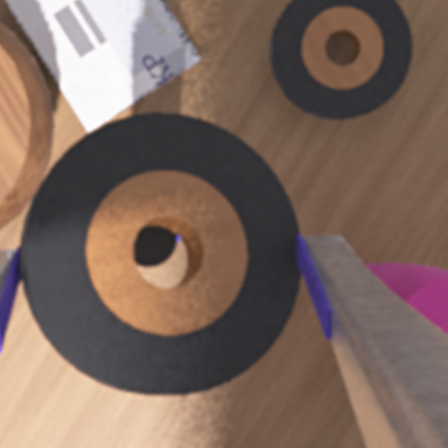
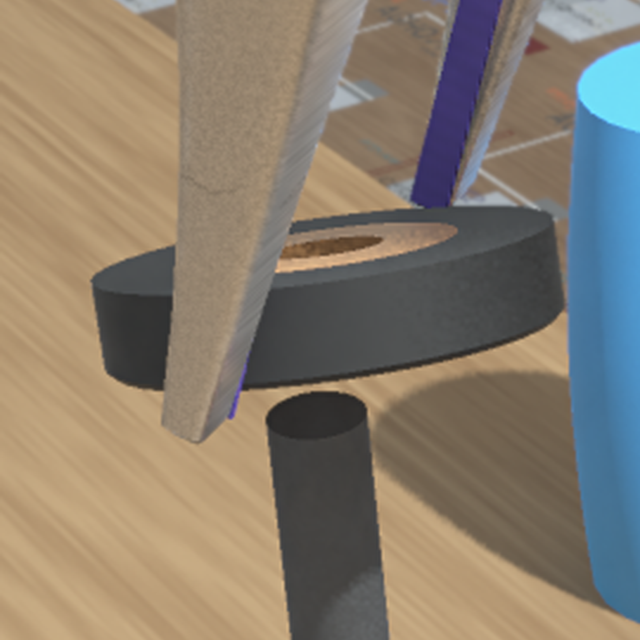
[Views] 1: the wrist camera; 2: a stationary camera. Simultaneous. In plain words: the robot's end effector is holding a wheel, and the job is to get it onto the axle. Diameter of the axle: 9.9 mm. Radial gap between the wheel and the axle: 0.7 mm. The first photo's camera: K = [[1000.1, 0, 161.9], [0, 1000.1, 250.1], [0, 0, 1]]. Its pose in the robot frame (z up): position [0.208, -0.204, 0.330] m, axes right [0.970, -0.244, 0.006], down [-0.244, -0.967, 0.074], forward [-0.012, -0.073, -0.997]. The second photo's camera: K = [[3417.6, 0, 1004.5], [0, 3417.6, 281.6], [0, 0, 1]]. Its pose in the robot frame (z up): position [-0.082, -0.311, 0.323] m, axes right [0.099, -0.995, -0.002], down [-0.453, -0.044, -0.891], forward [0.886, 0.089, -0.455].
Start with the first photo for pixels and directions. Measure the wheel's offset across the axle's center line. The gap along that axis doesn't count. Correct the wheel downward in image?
No
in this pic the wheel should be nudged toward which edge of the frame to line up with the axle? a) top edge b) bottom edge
a
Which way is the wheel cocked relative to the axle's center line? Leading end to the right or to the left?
Left
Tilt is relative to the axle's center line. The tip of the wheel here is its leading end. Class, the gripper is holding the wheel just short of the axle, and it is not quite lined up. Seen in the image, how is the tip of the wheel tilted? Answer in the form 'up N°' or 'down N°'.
down 11°
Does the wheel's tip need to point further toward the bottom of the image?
No
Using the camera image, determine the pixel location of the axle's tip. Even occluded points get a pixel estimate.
[148, 239]
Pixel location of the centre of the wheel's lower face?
[154, 259]
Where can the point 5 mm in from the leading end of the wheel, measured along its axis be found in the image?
[161, 255]
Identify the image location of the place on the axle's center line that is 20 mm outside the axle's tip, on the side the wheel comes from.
[147, 247]
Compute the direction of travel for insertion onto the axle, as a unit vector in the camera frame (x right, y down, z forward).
[-0.01, -0.07, 1.00]
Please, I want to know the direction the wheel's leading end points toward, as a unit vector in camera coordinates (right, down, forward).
[-0.24, 0.13, 0.96]
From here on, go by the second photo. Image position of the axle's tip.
[316, 414]
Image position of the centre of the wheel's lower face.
[338, 341]
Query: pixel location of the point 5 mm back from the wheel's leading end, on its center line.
[331, 291]
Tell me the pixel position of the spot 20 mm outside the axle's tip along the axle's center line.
[297, 233]
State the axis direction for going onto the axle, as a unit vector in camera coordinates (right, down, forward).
[0.00, 0.89, 0.45]
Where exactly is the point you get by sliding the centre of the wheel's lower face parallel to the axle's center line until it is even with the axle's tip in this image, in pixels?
[346, 414]
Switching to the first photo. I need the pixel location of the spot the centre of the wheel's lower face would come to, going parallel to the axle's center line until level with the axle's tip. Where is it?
[154, 255]
